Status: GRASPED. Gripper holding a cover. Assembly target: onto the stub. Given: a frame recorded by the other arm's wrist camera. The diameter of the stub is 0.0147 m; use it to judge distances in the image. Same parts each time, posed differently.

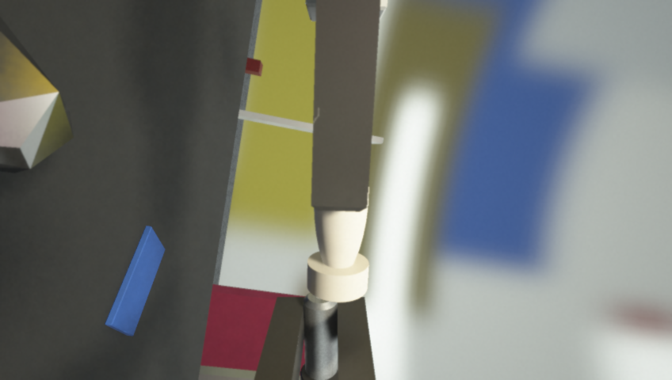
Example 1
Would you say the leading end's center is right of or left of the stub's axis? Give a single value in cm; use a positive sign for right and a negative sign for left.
0.7
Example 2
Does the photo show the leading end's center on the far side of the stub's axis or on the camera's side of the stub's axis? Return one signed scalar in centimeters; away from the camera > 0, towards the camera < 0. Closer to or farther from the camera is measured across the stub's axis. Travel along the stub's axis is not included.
-0.9
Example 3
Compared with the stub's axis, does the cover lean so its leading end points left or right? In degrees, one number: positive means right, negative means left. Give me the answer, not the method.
-2.4
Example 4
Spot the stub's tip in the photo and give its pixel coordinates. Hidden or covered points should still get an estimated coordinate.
(320, 296)
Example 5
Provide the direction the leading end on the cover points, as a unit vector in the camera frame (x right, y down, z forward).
[-0.04, 0.97, 0.23]

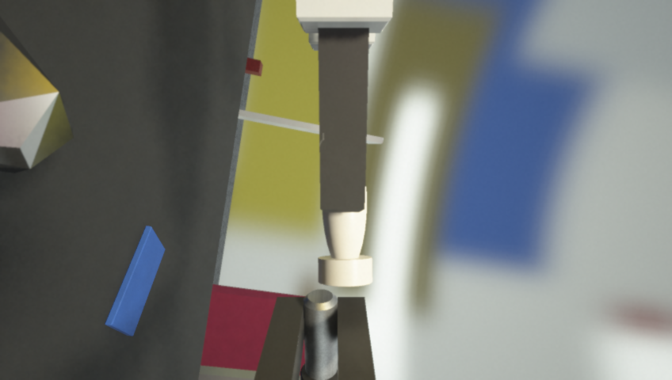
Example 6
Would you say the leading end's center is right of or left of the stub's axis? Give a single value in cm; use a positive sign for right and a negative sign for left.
1.1
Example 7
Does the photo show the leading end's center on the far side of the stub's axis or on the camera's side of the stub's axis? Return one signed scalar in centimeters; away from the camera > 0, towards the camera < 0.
0.4
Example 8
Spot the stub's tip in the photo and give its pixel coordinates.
(320, 296)
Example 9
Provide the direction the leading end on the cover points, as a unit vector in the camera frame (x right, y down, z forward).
[0.01, 1.00, -0.10]

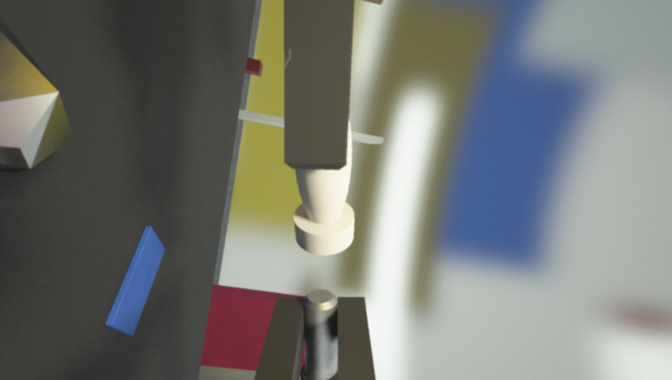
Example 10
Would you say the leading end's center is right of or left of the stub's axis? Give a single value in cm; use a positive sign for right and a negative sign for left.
0.2
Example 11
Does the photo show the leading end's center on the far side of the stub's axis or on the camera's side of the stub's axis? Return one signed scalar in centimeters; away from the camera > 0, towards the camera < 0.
0.1
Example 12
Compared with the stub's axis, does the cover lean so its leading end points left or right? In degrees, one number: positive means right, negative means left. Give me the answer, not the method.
0.7
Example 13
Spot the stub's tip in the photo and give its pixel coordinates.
(320, 296)
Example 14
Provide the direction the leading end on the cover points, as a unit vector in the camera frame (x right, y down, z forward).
[0.00, 0.83, 0.56]

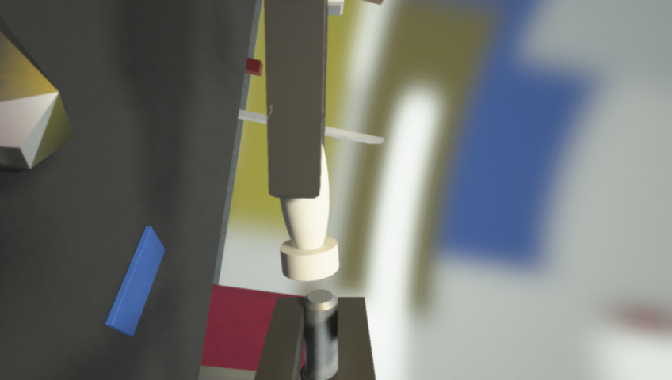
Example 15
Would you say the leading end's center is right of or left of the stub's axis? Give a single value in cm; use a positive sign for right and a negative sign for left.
-0.4
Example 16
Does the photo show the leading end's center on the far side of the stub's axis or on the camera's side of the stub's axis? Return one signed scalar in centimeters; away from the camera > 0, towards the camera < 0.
0.1
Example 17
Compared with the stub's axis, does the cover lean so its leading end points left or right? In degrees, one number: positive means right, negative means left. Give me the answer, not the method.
3.5
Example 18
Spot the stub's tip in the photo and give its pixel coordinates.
(320, 296)
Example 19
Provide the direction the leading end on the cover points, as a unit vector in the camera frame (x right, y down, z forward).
[0.07, 0.98, 0.19]

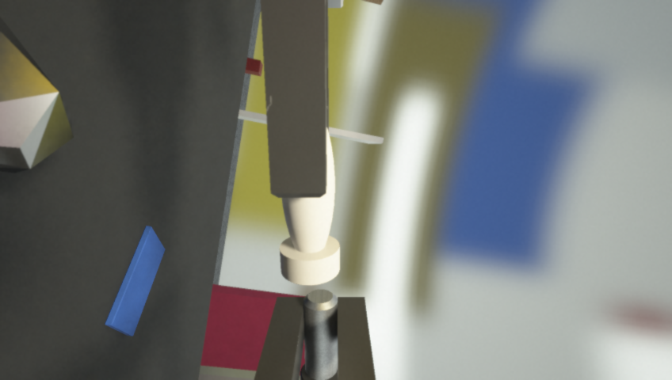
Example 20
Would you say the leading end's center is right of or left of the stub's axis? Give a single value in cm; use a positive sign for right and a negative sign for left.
-0.4
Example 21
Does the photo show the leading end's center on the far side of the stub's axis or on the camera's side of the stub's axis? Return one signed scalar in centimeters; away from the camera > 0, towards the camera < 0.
-0.3
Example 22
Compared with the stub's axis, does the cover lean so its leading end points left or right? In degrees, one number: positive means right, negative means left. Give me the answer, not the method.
0.4
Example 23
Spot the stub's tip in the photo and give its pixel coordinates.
(320, 296)
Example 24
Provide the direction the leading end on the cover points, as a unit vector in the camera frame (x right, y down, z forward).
[0.00, 0.95, 0.31]

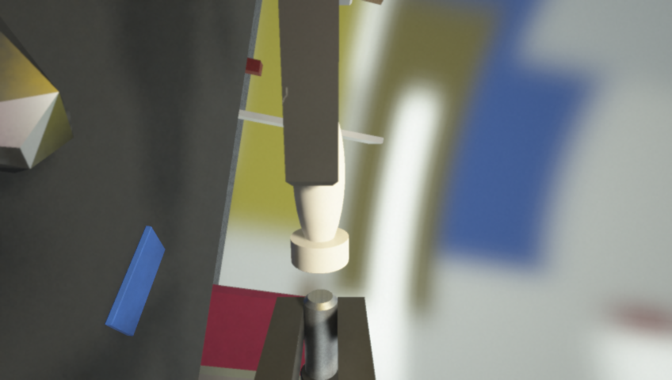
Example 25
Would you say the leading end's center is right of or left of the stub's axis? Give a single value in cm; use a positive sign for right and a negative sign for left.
0.0
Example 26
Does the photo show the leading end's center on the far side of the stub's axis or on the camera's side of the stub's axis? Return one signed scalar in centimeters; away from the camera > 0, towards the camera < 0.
0.0
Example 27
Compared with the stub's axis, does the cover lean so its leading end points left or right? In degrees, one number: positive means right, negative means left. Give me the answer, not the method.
0.0
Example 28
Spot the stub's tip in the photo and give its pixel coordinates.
(320, 296)
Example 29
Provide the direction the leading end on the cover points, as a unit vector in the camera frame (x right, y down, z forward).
[0.00, 0.96, 0.26]
